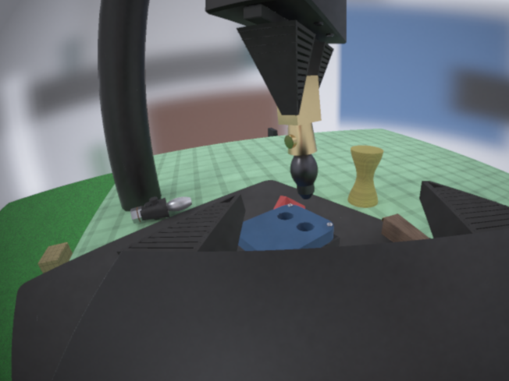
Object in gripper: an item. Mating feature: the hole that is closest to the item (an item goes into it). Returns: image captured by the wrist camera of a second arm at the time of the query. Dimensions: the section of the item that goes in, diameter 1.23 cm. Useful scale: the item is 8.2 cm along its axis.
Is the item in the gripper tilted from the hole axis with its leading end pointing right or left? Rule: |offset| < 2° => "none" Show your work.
Leading end at (306, 197)
50 mm back along its center line: (300, 126)
If it were straight, that would be at (306, 126)
The difference has a component of 5.7 px left
At about 1.57 px/mm, that's 5.7 / 1.57 = 3.6 mm
Its tail end leans asin(3.6 / 50) = 4° that way, so its leading end points right
So: right
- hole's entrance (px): (305, 226)
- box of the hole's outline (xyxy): [296, 222, 314, 231]
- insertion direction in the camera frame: [0.00, 0.89, 0.45]
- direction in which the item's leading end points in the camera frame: [0.07, 0.90, 0.44]
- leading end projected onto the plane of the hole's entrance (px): (306, 227)
